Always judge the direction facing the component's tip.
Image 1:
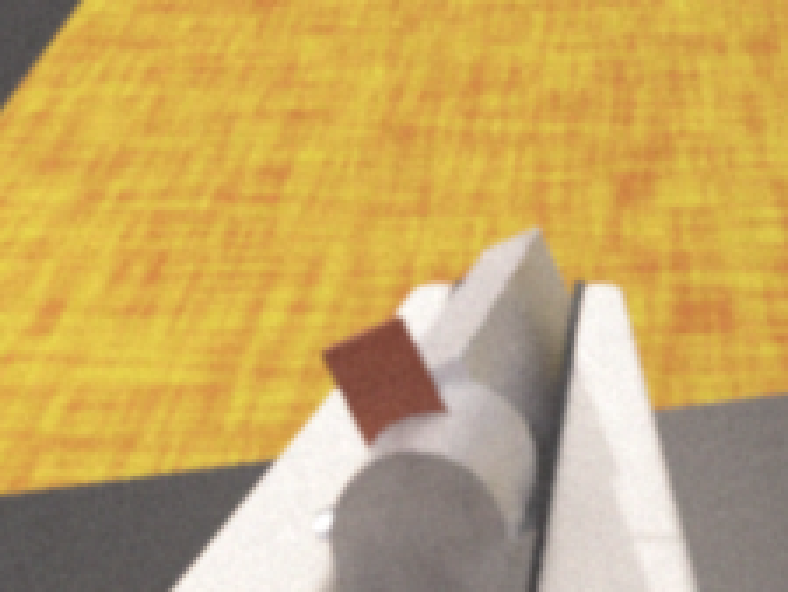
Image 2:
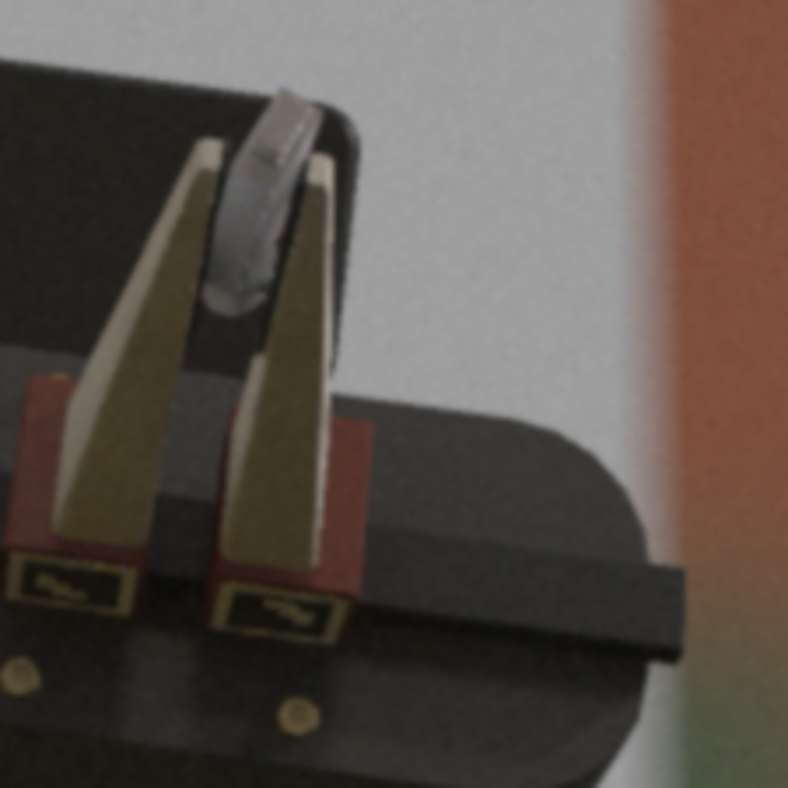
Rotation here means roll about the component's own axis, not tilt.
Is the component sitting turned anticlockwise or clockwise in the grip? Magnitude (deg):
Clockwise, 24°

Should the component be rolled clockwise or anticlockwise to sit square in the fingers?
Anticlockwise

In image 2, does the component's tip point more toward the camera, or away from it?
Toward
